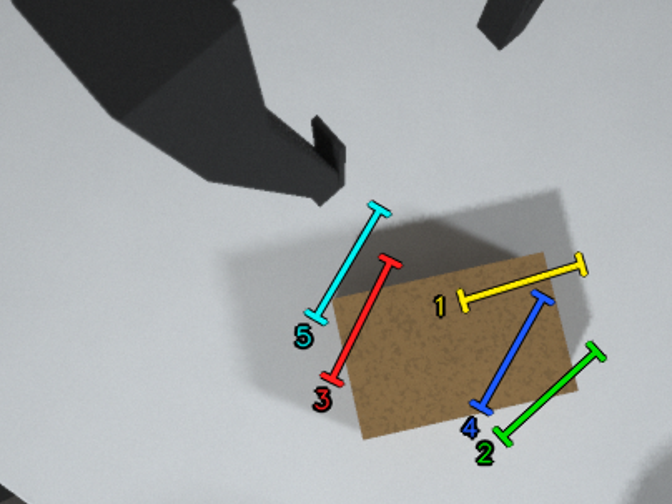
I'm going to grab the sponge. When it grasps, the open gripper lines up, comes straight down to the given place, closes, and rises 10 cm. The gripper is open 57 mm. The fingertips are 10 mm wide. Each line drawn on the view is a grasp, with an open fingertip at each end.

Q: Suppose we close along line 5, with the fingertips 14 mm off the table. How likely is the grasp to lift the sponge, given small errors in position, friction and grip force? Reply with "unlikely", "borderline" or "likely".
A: unlikely
